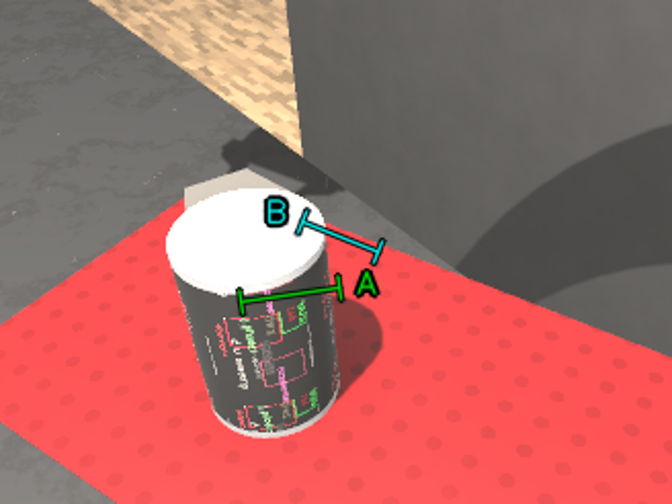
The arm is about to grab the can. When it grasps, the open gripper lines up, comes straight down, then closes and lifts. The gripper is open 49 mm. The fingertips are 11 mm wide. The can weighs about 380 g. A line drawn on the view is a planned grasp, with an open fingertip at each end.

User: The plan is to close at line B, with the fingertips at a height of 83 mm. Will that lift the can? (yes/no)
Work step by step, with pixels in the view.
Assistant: Open fingertips: (302, 221) and (378, 251)
Way in: clear.
Between the pads: nothing. They close 5 mm to the side of it.
Answer: no
